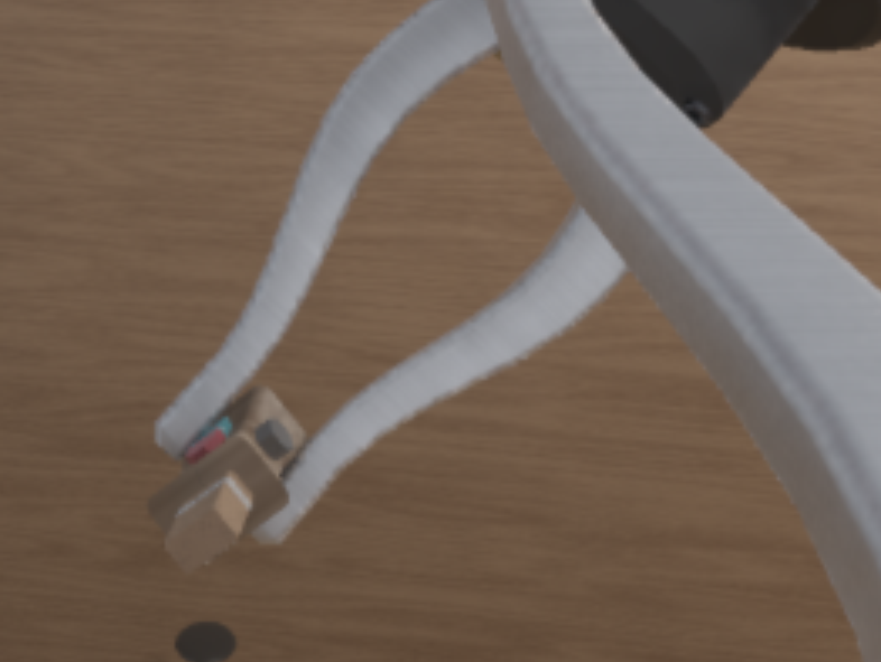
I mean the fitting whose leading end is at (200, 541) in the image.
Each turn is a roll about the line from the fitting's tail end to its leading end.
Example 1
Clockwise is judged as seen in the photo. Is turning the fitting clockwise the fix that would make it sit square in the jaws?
no
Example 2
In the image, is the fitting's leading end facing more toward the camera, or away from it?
toward
